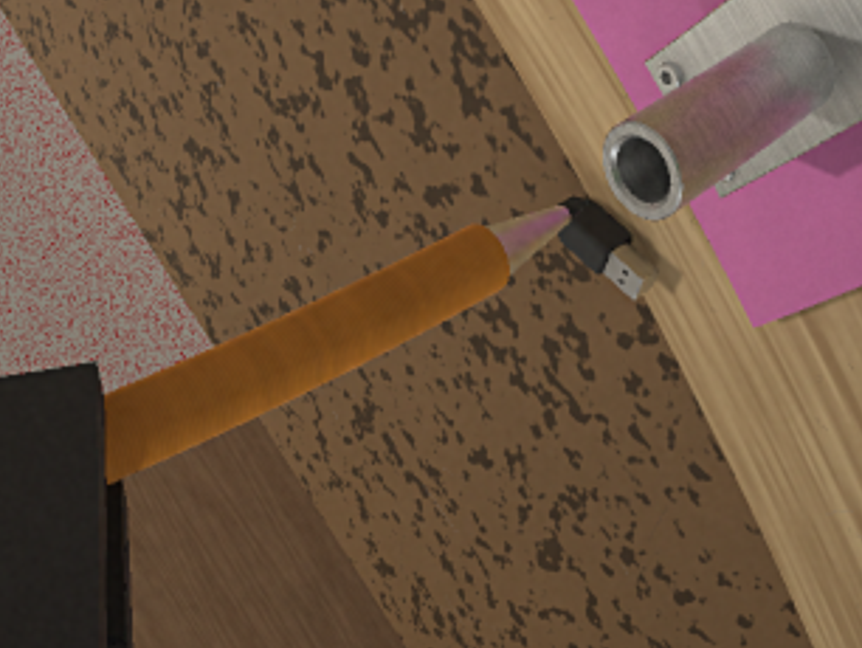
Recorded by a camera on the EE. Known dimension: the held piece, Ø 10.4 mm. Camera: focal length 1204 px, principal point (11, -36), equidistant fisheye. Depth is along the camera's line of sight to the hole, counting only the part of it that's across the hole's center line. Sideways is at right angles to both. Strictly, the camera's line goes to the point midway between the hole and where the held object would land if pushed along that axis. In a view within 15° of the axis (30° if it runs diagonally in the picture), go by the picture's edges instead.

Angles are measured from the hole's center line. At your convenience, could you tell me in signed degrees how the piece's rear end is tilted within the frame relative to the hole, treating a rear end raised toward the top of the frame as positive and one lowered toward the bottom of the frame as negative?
+2°

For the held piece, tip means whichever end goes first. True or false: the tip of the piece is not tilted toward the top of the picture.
True

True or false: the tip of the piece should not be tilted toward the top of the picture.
False

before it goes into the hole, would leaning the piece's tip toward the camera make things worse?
no
